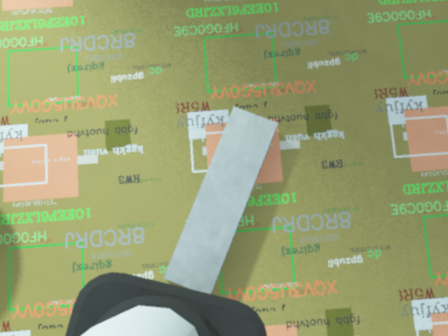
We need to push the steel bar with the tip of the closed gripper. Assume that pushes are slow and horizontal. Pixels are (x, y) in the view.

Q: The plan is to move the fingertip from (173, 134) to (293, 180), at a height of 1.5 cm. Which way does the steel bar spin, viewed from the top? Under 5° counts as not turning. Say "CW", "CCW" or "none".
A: CW
